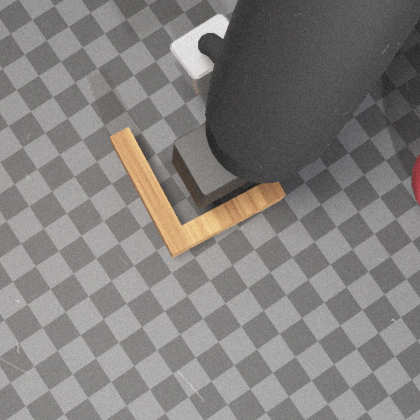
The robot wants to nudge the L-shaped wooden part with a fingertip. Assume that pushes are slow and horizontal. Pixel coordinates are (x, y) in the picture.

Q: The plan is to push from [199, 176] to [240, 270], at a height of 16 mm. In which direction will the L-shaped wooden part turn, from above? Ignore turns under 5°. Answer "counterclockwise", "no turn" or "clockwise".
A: clockwise
